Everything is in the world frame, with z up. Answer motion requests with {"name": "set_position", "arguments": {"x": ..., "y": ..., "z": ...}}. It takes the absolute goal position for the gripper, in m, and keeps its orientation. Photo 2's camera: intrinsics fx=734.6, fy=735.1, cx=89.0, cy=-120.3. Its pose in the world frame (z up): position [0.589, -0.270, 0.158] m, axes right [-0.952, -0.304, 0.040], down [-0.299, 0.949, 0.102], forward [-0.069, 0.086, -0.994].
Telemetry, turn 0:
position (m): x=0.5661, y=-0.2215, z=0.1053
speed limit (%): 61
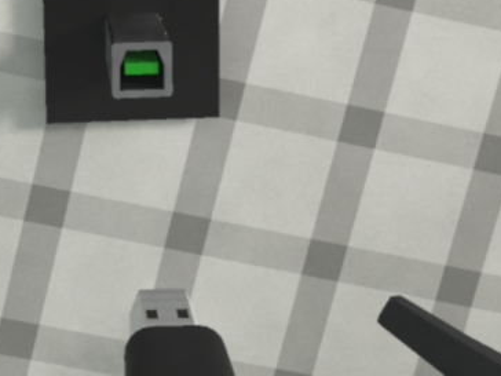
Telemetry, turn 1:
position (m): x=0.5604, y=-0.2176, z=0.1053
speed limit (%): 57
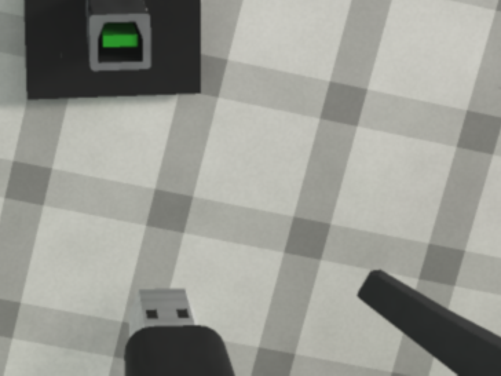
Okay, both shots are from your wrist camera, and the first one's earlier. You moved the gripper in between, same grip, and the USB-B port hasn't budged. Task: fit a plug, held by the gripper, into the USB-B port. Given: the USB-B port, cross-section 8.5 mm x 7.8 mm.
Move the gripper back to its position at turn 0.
{"name": "set_position", "arguments": {"x": 0.5661, "y": -0.2215, "z": 0.1053}}
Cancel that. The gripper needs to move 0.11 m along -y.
{"name": "set_position", "arguments": {"x": 0.5604, "y": -0.3276, "z": 0.1053}}
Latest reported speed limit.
57%
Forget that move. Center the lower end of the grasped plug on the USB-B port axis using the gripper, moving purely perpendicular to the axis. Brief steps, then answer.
Now at x=0.5604, y=-0.2176, z=0.1053
Move by x=0.0062, y=-0.0164, z=0.0000
x: 0.5604 + 0.0062 = 0.5666
y: -0.2176 - 0.0164 = -0.2340
z: 0.1053 + 0.0000 = 0.1053
Answer: {"name": "set_position", "arguments": {"x": 0.5666, "y": -0.2340, "z": 0.1053}}
